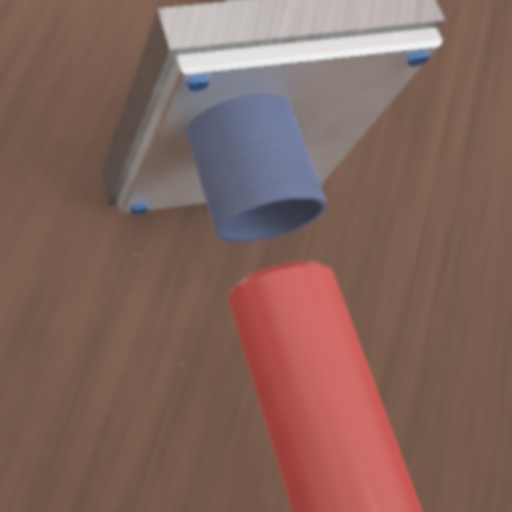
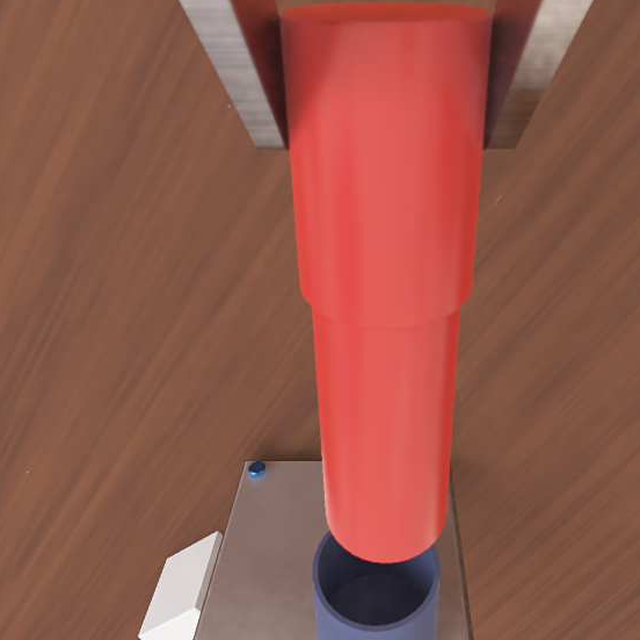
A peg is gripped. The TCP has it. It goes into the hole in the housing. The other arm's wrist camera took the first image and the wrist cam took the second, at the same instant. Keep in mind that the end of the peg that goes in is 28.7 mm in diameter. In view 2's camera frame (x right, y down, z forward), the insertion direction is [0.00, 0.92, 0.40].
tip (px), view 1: (277, 279)
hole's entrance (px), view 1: (270, 220)
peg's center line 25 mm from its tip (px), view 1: (309, 372)
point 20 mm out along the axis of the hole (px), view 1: (293, 290)
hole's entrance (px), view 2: (376, 564)
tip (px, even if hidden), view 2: (386, 510)
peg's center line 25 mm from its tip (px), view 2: (386, 432)
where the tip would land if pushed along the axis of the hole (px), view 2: (386, 555)
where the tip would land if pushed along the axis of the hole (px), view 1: (260, 224)
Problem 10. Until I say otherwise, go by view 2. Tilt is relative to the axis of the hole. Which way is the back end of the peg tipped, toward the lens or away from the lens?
Toward the lens
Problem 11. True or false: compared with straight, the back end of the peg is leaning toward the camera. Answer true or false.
true
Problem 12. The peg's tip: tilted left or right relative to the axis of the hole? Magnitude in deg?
0°
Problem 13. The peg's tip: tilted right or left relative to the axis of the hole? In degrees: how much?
0°
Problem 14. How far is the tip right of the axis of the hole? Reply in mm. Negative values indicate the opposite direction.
2.5
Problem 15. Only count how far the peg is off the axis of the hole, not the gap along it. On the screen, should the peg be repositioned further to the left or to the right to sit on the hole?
It should be repositioned further to the left.
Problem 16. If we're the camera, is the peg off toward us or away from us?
away from us
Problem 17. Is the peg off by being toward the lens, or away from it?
Away from the lens, 2.4 mm.
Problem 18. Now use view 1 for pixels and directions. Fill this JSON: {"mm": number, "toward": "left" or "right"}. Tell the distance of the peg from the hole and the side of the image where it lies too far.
{"mm": 3.2, "toward": "left"}
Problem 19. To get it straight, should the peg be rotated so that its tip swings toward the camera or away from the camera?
Toward the camera
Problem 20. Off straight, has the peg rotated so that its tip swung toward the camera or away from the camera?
Away from the camera
